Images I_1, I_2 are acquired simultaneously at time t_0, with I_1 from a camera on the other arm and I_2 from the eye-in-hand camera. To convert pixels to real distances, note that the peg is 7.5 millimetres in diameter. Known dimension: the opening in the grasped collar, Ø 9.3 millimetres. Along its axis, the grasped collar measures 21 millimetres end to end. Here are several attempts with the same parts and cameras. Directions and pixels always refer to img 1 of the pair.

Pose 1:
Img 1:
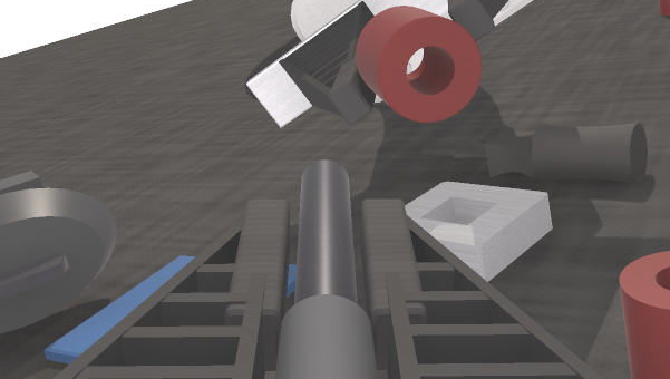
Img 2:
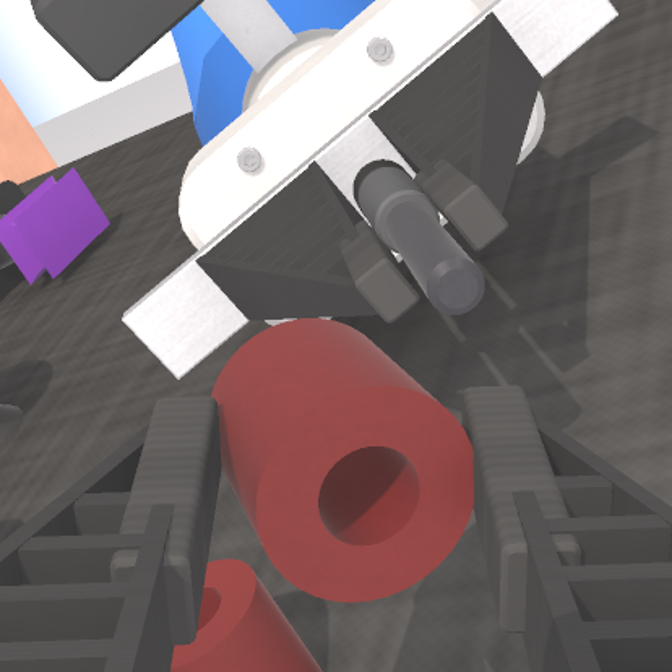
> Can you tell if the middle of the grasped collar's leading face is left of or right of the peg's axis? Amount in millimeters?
Right, 21 mm

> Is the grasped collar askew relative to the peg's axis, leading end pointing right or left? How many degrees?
Right, 10°

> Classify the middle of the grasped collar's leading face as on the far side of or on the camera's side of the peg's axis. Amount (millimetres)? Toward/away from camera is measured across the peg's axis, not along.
Camera's side, 5 mm
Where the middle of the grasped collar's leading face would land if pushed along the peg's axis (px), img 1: [452, 122]

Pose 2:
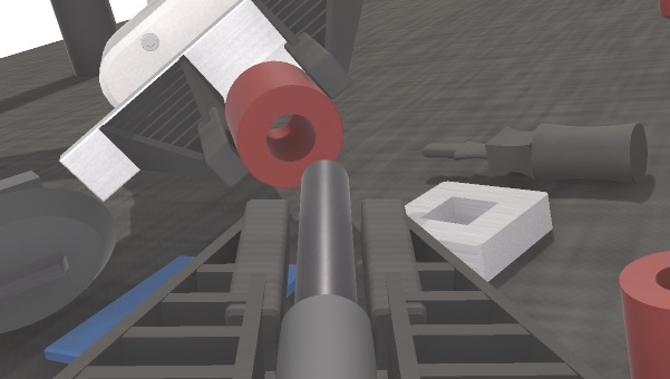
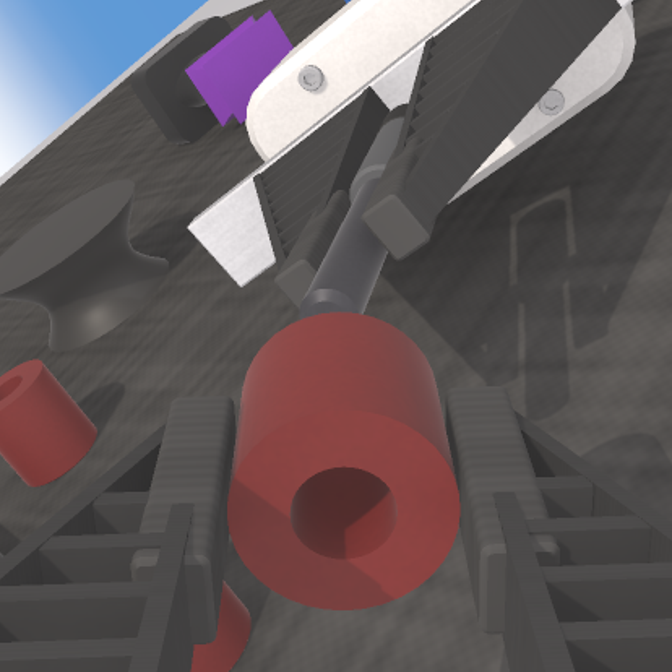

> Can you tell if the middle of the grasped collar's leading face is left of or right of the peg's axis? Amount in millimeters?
Left, 6 mm

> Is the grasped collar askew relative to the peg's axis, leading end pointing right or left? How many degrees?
Right, 12°

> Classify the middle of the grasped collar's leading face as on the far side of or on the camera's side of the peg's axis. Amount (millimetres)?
Far side, 2 mm
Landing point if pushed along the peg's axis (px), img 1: [286, 189]
